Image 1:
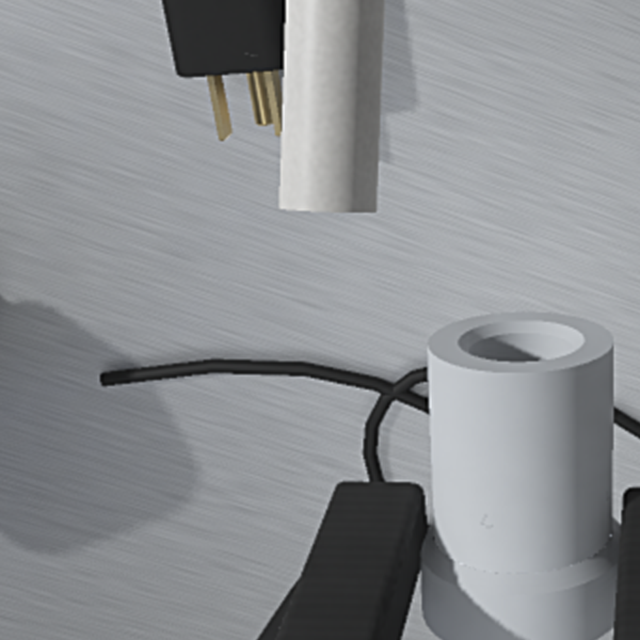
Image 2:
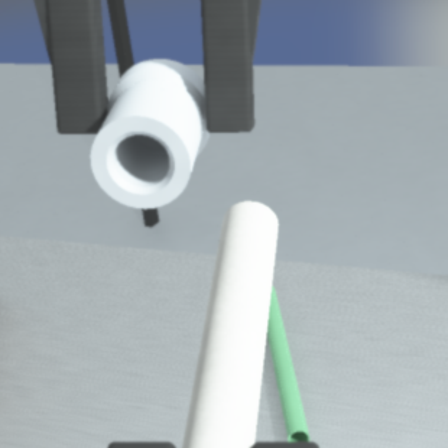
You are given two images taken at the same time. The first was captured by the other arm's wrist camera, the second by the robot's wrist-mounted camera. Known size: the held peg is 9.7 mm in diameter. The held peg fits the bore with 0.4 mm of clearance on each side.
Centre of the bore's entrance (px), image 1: [521, 340]
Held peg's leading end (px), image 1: [328, 209]
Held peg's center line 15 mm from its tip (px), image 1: [333, 63]
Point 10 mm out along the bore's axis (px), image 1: [520, 243]
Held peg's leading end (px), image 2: [250, 223]
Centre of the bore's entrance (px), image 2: [140, 163]
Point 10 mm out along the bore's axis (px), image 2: [131, 185]
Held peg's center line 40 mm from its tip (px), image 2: [225, 394]
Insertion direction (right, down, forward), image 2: [0.02, -0.48, 0.88]
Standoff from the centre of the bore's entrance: 11.3 mm
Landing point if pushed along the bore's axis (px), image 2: [254, 196]
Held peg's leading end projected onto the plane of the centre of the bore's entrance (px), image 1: [334, 314]
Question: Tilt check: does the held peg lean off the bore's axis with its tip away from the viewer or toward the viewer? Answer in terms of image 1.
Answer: Toward
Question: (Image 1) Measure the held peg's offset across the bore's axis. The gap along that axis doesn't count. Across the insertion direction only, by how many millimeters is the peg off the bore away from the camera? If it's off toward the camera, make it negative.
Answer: +11.0 mm
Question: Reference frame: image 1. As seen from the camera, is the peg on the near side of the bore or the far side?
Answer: far
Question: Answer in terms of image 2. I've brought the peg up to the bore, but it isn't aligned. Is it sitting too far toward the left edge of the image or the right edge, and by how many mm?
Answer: The right edge, 21.7 mm
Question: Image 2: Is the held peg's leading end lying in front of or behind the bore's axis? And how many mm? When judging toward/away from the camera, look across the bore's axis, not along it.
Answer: Behind, 0.3 mm
